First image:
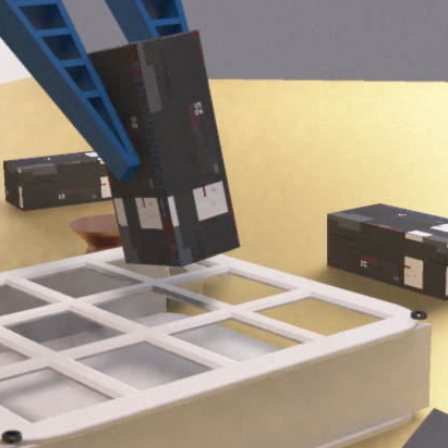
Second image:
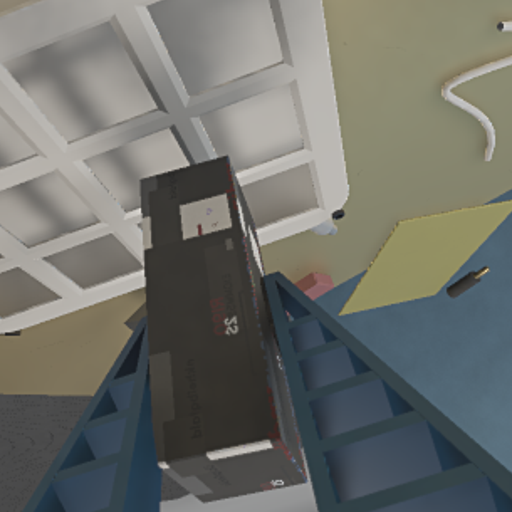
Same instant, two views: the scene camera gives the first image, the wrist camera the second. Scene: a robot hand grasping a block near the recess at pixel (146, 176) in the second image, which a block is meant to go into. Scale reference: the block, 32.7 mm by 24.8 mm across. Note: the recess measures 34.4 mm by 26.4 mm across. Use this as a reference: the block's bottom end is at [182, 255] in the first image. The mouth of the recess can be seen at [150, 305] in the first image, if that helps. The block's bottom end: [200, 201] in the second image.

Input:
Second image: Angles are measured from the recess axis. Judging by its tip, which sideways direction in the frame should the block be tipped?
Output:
Left
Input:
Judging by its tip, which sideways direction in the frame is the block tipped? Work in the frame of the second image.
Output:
Right
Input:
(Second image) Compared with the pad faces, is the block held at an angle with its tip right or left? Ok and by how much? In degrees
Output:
Right, 5 deg
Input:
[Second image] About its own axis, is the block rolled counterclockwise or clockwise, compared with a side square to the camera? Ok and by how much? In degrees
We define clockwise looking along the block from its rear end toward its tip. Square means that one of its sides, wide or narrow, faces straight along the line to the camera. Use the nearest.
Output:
Counterclockwise, 11 deg
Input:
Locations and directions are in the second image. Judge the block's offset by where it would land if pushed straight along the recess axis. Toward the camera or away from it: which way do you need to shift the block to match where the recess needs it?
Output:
Away
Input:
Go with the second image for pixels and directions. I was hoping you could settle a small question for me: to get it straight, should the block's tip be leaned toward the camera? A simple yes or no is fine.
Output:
Yes
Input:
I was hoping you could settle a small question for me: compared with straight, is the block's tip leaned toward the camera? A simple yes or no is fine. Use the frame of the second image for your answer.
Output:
No
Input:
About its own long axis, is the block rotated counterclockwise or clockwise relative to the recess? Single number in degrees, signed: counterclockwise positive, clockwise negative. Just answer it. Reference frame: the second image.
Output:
-1
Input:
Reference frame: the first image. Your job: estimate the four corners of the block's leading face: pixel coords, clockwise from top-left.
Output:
[125, 263], [182, 244], [240, 247], [181, 267]
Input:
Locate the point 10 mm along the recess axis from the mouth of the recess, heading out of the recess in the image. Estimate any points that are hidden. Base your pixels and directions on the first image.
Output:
[150, 276]
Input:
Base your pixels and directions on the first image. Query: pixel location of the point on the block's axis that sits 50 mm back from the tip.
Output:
[152, 110]
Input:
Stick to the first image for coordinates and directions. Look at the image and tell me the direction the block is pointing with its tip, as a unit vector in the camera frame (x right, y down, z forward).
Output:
[0.21, 0.96, 0.19]
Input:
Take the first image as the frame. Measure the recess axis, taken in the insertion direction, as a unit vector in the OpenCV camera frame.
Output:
[0.04, 0.96, 0.27]
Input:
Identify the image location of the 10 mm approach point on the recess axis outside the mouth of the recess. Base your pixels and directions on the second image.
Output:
[152, 204]
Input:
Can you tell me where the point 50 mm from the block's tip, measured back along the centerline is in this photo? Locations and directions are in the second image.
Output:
[223, 369]
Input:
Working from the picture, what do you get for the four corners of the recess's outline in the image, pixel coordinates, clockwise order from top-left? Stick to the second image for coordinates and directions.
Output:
[81, 163], [169, 130], [202, 188], [126, 215]
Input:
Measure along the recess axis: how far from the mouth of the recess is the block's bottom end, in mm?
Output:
14.7 mm
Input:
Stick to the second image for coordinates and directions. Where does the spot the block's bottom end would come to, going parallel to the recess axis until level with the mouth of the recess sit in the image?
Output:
[188, 161]
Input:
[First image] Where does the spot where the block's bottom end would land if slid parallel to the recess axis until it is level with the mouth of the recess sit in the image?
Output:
[183, 297]
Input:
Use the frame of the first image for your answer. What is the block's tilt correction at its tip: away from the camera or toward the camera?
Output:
The tip needs 4° away from the camera.
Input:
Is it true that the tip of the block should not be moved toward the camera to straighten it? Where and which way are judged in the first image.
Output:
Yes
